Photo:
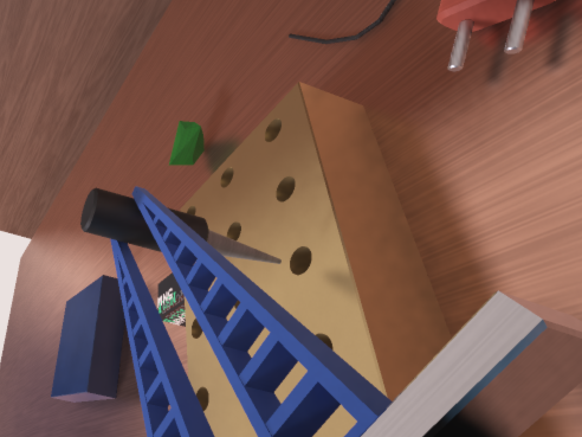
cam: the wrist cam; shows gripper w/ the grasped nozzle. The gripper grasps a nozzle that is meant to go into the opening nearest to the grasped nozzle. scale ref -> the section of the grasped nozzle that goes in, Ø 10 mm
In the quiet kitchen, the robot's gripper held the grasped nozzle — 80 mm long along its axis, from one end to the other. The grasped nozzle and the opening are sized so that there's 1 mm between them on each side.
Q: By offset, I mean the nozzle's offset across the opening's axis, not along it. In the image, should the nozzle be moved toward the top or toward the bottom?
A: Top
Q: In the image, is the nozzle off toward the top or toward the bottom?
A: Bottom
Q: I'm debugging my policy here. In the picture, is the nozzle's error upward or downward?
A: Downward
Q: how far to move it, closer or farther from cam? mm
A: farther, 3.2 mm
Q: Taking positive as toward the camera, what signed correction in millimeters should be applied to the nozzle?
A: -3.2 mm
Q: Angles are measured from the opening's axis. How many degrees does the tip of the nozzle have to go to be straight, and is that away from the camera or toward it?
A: 1.8°, away from the camera
